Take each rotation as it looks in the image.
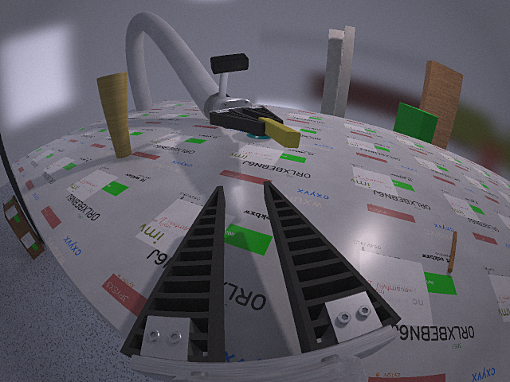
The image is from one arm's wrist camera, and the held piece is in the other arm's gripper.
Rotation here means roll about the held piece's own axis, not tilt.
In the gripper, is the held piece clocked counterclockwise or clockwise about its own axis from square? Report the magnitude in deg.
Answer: clockwise, 10°
